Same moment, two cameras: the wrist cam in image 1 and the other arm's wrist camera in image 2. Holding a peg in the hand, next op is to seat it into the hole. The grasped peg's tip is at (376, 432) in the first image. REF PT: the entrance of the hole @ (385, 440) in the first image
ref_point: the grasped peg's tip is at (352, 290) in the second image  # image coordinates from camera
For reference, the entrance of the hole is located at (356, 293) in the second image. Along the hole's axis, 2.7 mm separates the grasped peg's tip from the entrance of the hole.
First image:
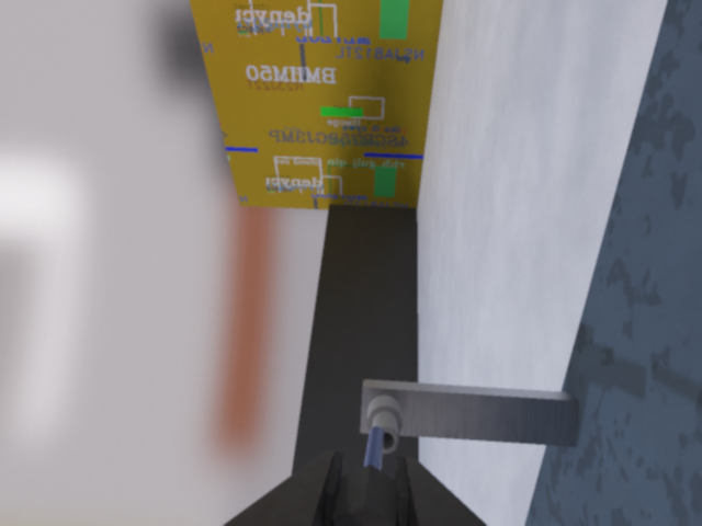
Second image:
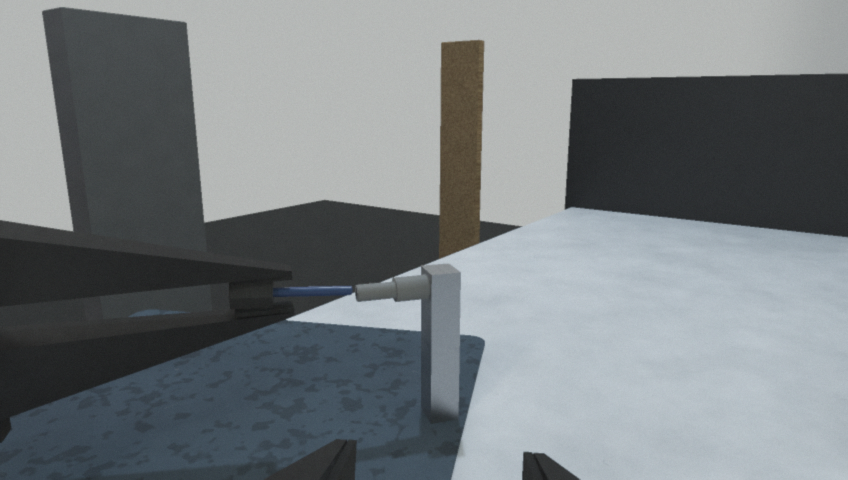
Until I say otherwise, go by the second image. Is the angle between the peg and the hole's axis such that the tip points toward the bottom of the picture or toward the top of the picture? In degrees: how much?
4° down
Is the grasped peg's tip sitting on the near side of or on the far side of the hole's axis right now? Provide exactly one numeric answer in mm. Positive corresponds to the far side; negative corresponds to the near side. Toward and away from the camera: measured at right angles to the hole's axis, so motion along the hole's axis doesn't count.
-3.9
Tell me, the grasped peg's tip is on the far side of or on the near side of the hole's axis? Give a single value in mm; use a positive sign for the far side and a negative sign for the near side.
-3.9
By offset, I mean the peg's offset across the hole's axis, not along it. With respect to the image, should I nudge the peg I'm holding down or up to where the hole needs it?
down
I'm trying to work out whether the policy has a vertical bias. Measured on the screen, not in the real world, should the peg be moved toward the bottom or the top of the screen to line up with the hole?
Bottom
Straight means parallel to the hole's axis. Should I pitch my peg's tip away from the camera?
Yes.
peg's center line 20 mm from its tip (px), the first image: (373, 461)
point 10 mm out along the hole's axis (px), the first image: (385, 451)
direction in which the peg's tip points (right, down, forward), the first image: [0.09, -0.08, 0.99]
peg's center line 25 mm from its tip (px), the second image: (299, 291)
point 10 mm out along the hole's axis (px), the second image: (336, 295)
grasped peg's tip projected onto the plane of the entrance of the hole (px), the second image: (357, 289)
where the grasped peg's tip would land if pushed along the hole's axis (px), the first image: (376, 430)
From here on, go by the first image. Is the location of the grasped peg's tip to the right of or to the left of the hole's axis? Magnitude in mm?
2.6 mm left
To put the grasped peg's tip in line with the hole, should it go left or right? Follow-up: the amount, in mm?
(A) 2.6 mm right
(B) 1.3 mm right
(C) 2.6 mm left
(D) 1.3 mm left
A
